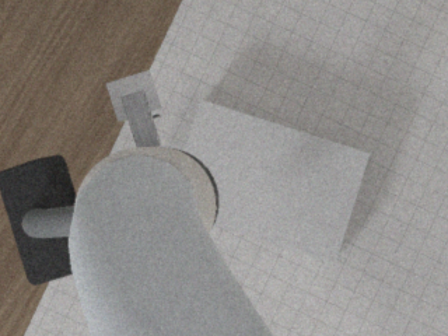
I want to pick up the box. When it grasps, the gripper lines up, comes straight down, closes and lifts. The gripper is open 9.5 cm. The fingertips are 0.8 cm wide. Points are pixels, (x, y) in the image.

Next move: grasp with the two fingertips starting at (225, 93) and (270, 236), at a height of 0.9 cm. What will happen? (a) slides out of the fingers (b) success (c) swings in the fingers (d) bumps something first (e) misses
d
